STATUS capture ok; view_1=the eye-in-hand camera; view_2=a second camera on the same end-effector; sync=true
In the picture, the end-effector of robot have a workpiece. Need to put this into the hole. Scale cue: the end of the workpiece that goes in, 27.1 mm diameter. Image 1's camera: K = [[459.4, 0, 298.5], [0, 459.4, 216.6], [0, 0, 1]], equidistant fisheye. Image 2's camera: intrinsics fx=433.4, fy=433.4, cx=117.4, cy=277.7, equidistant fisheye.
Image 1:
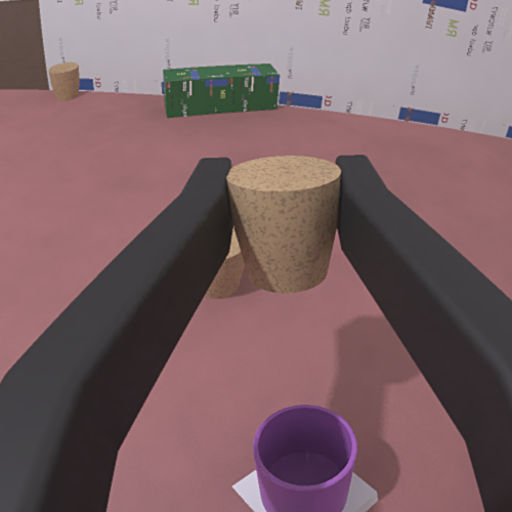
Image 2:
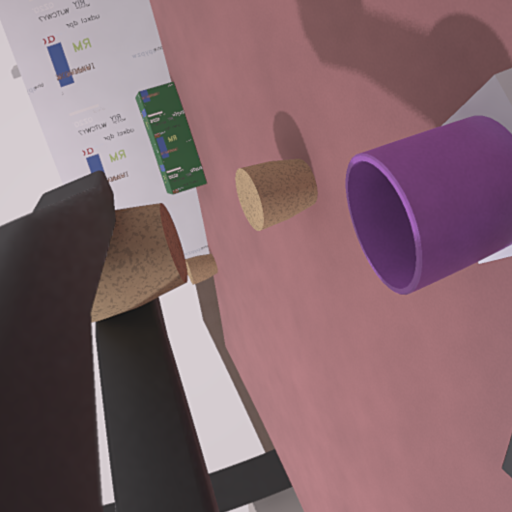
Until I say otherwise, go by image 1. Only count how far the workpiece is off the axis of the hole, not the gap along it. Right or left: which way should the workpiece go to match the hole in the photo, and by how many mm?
Right, 4.6 mm
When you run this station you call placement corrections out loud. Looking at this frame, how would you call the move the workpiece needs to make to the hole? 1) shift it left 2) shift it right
2
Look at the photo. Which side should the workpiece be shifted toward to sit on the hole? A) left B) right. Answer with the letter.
B
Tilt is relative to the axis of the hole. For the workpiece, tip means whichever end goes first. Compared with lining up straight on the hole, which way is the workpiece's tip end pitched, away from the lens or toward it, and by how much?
Toward the lens, 8.0°
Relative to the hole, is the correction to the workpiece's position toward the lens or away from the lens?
Toward the lens
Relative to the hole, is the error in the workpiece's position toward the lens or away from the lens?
Away from the lens
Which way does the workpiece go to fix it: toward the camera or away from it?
Toward the camera, 29.3 mm.
